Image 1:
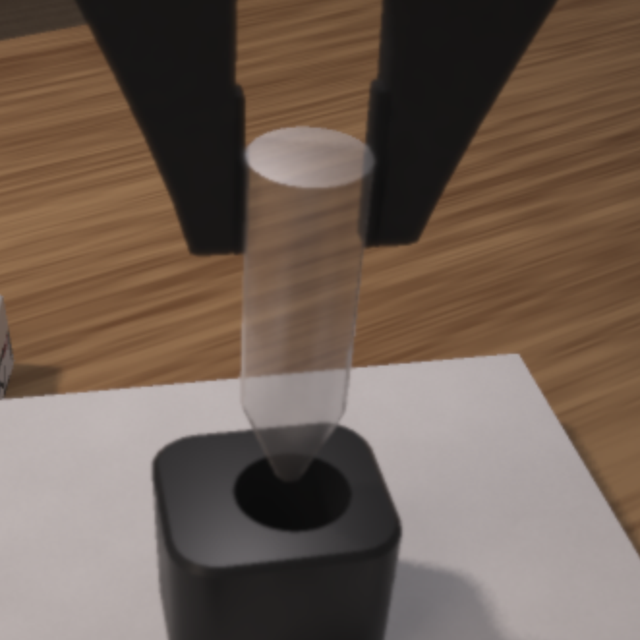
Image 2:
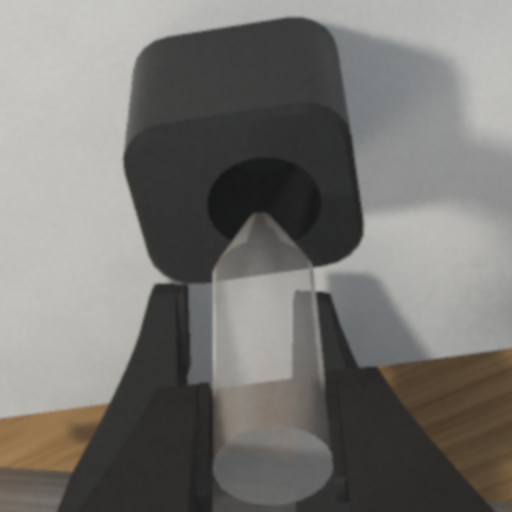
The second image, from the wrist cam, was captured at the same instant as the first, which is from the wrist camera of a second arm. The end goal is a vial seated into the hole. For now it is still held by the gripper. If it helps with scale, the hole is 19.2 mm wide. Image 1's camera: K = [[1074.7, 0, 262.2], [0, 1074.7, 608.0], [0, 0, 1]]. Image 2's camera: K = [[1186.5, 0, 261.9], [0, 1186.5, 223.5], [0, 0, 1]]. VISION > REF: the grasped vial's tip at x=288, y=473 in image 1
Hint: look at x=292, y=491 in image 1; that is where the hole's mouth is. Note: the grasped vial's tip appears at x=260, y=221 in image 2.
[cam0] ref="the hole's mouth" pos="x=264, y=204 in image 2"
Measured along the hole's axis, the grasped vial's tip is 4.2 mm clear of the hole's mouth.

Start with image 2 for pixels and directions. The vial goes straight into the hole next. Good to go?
Yes. It's lined up and straight, so push it straight in.
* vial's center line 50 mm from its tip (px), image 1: x=309, y=168
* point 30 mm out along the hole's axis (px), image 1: x=302, y=331
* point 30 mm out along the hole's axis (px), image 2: x=270, y=326
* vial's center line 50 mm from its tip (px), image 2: x=272, y=457
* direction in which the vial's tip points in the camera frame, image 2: [-0.03, -0.62, 0.78]
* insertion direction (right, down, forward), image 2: [-0.03, -0.61, 0.79]
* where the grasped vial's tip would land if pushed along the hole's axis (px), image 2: x=259, y=206
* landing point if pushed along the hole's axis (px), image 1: x=287, y=493
